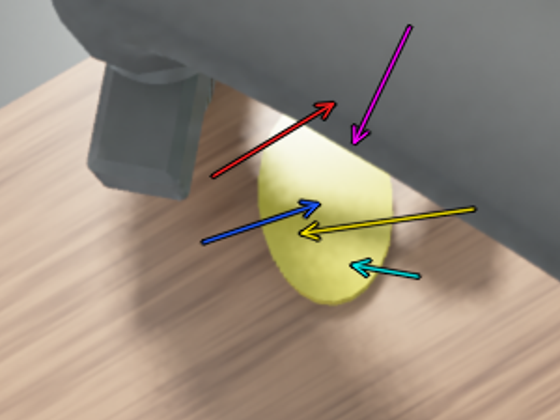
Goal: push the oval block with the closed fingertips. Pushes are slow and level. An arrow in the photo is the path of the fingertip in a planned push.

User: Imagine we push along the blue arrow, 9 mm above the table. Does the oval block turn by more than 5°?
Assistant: No
